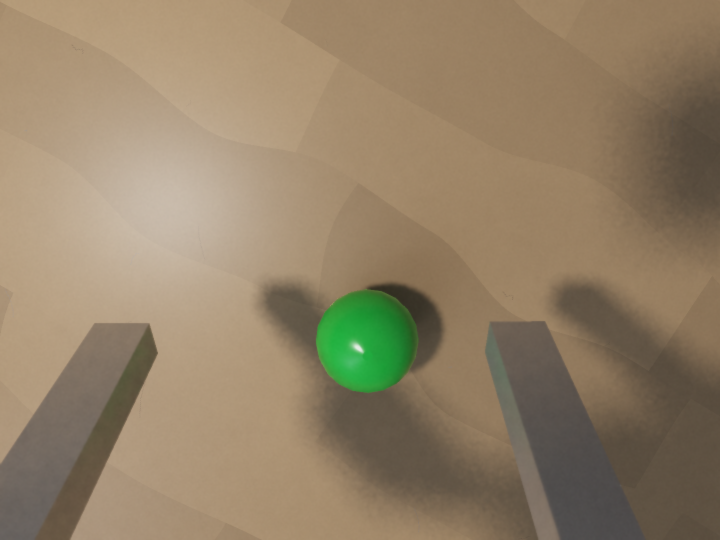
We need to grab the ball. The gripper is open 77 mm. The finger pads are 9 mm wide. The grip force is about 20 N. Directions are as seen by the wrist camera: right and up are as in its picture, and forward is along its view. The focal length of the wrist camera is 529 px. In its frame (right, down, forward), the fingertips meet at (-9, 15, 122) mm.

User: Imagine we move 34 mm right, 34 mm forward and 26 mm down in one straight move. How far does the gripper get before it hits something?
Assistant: All the way

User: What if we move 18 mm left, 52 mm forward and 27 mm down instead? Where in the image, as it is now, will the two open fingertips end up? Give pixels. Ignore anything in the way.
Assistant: (160, 399) and (393, 398)

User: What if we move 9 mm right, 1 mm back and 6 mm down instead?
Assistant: (193, 364) and (528, 362)

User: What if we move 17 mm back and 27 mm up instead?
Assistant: (120, 212) and (507, 209)
